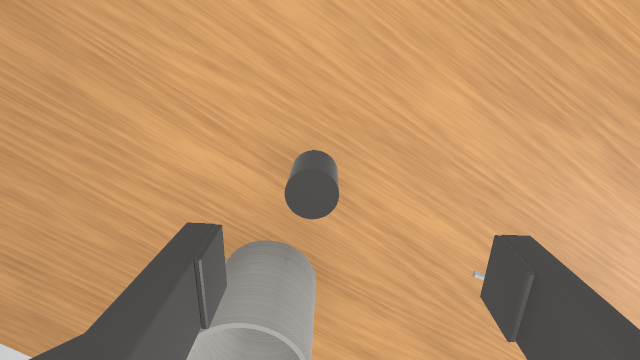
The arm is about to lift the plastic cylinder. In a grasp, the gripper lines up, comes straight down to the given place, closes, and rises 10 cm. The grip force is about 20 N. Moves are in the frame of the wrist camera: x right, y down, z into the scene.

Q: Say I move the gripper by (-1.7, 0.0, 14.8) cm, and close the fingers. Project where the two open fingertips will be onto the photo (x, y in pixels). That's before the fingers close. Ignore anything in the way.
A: (257, 211) and (365, 215)

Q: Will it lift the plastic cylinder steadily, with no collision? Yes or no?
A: No

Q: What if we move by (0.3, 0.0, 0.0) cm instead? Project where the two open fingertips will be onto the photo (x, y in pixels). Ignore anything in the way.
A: (233, 256) and (495, 266)

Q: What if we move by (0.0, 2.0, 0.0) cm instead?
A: (225, 320) and (486, 331)

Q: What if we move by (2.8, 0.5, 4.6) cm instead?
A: (317, 245) and (498, 252)

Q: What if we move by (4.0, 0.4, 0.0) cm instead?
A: (355, 269) and (617, 279)
